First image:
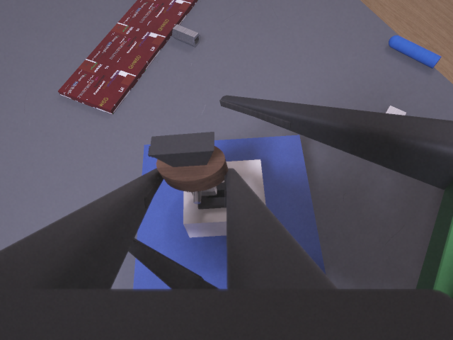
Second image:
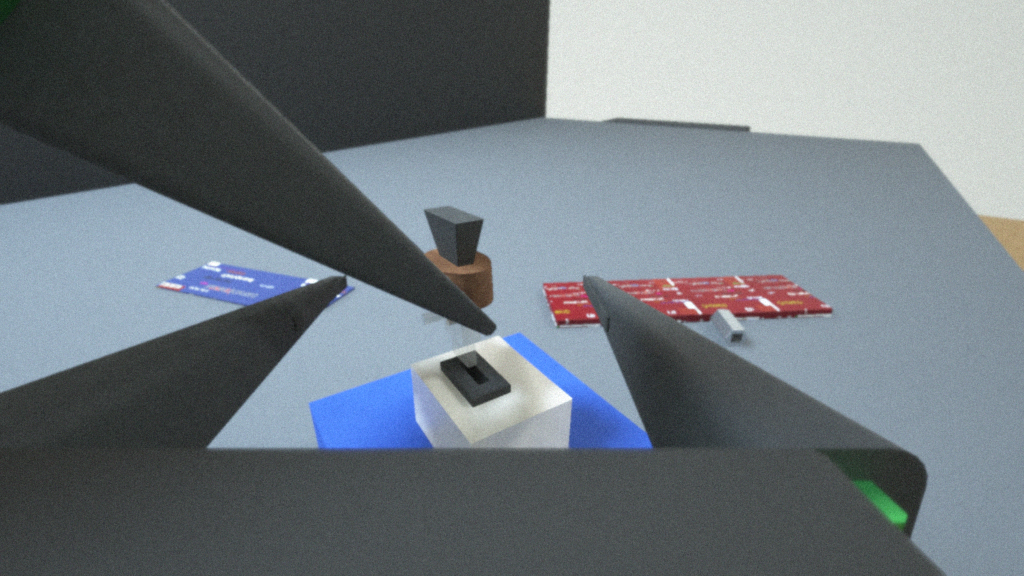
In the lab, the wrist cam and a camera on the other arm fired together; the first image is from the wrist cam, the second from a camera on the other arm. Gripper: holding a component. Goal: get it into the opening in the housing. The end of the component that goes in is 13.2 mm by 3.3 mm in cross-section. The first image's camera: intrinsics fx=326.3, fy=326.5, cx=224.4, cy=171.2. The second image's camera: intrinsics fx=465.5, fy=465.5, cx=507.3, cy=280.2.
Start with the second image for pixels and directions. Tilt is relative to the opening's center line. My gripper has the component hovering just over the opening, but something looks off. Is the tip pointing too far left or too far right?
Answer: Too far right.
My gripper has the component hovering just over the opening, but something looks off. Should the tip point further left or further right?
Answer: Further left.
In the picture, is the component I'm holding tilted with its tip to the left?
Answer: No
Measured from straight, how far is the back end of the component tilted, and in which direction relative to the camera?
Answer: 5.0°, away from the camera
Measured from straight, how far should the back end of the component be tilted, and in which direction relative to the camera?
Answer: 5.0°, toward the camera
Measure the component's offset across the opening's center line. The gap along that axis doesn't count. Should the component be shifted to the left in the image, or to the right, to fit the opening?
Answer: It should be shifted to the right.
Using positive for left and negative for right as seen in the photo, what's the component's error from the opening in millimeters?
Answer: +3 mm
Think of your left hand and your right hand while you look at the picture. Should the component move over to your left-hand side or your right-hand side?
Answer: It should move over to the right-hand side.
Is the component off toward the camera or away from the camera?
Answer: away from the camera
